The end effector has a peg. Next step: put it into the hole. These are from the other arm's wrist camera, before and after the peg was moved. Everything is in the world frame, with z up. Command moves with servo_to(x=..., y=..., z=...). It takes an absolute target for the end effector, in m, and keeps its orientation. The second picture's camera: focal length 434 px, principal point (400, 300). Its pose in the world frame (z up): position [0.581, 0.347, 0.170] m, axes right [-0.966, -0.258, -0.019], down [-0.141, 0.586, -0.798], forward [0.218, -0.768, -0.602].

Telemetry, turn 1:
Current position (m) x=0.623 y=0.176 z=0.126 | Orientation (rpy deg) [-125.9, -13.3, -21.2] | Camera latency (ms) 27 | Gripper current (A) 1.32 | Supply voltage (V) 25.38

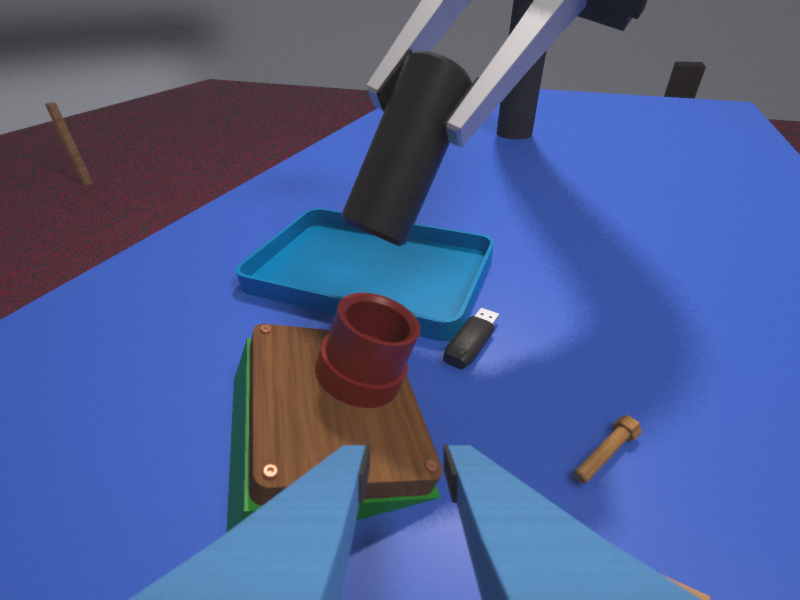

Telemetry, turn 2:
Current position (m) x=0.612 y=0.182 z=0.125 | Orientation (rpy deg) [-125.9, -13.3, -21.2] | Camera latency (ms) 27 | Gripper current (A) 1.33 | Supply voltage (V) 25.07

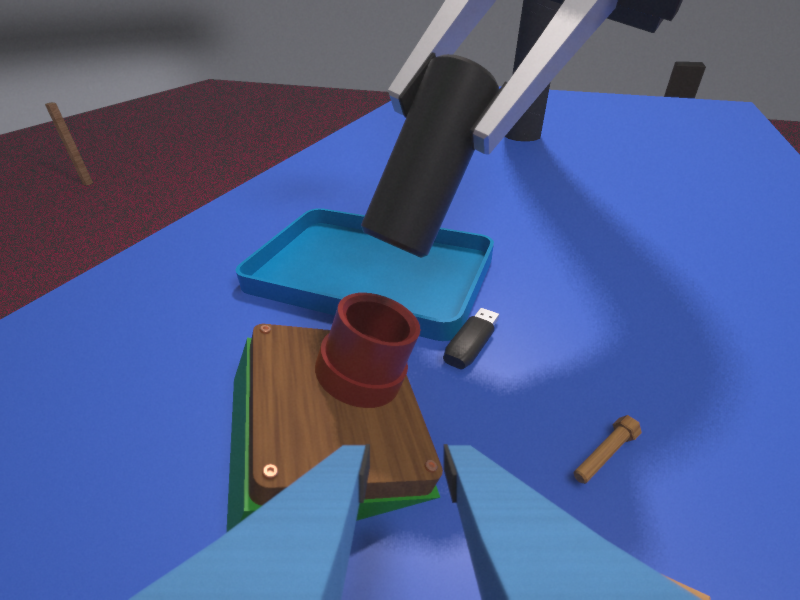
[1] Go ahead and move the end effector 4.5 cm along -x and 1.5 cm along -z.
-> servo_to(x=0.567, y=0.182, z=0.110)
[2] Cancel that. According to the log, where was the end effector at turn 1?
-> x=0.623 y=0.176 z=0.126
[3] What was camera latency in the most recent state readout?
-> 27 ms
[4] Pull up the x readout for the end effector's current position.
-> 0.612
